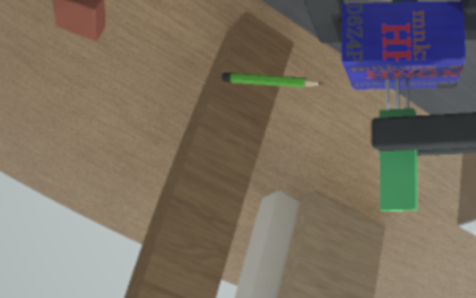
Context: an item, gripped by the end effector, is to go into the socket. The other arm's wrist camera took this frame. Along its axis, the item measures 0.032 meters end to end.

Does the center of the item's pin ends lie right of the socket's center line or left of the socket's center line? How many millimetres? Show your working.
Tip at (397, 79), socket at (406, 71)
Gap along the axis ≈ 2.0 mm
Pushed straight in, it lands at (397, 71)
Its miss has a component of 9.3 px left
Scale that way ≈ 4.0 px/mm
Offset = 9.3 / 4.0 = 2.3 mm
Final answer: Left, 2.3 mm
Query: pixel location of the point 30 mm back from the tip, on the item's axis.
(398, 200)
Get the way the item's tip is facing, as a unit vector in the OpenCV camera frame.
[0.00, -0.98, 0.21]
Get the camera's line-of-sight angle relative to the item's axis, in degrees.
75°
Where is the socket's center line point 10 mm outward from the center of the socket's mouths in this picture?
(407, 110)
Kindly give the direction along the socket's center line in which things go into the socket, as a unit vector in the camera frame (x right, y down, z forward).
[0.00, -0.98, 0.21]
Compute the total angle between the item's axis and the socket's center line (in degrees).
0°
